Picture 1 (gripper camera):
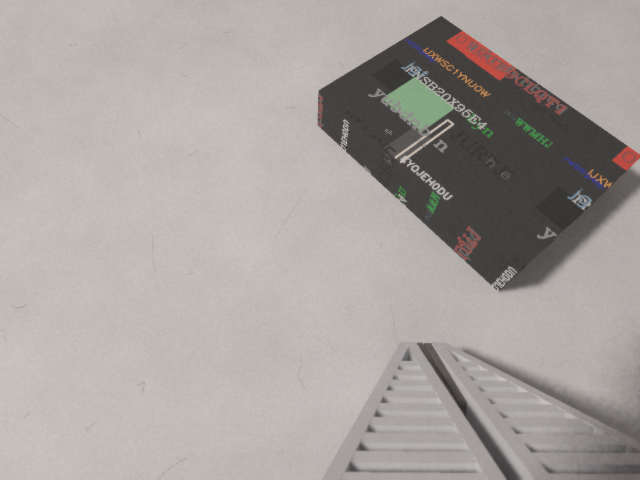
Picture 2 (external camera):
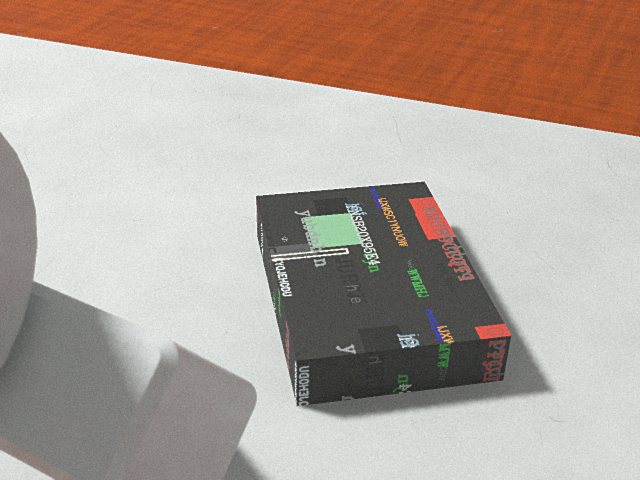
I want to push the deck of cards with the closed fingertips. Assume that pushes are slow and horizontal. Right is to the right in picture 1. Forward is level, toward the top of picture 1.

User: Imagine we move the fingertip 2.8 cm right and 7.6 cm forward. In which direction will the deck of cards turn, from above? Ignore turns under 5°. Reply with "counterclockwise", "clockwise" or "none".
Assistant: counterclockwise

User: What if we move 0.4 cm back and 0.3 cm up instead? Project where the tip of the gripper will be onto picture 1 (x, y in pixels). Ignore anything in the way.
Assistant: [425, 377]

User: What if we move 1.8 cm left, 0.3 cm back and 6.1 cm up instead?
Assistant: [394, 296]

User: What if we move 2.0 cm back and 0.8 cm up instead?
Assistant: [437, 443]

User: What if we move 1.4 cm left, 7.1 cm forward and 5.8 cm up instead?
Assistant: [386, 10]
